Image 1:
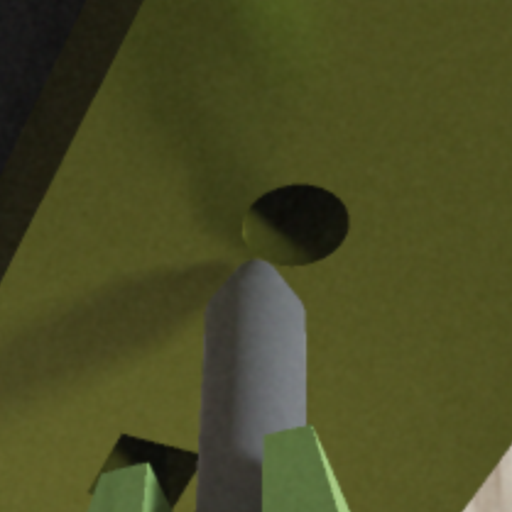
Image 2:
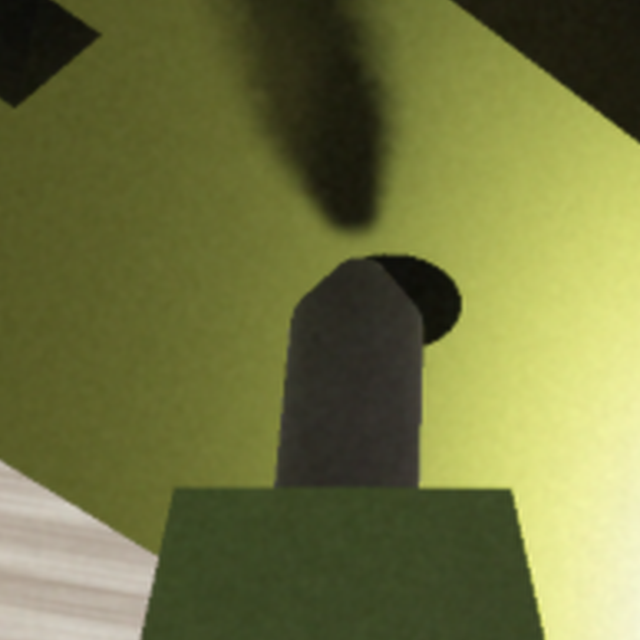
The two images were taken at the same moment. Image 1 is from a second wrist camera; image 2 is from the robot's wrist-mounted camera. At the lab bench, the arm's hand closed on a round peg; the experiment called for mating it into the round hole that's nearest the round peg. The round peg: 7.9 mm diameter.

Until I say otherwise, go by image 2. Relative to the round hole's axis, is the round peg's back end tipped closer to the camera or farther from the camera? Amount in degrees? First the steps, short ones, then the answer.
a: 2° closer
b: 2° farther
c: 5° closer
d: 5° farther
If it were straight, the round peg would be seen about 45° from end-on
It's seen about 40° from end-on
Its back end leans 45 - 40 = 5° closer to the camera, so its tip points farther from the camera
Answer: c
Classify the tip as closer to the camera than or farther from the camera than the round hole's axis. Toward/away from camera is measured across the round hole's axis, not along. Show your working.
Image 2: tip at (360, 278), round hole at (392, 303)
Image 1: tip at (255, 274), round hole at (296, 225)
Let g be the gap along the axis, d the offset away from image 2's camera, and s the offset to the right in image 2
s ≈ -2.0 mm
In image 2 it looks -1.4 mm out along the axis: 0.72 g + 0.69 d + 0.01 s = -1.4
In image 1 it looks -3.8 mm across the axis (right is positive): 0.99 d - 0.16 s = -3.8
Solving: g = 2.1 mm, d = -4.2 mm
Answer: Closer
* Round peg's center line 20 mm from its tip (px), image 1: (252, 468)
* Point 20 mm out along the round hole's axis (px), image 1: (323, 406)
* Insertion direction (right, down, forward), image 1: [-0.08, -0.55, 0.83]
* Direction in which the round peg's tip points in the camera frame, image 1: [0.02, -0.58, 0.81]
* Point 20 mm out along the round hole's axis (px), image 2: (382, 563)
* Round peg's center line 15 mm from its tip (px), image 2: (349, 452)
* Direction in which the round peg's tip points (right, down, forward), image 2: [0.05, -0.51, 0.86]
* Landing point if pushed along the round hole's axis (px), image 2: (361, 253)
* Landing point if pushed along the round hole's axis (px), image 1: (253, 257)
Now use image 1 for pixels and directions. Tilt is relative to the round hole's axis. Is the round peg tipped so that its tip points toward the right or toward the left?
Its tip points toward the right.
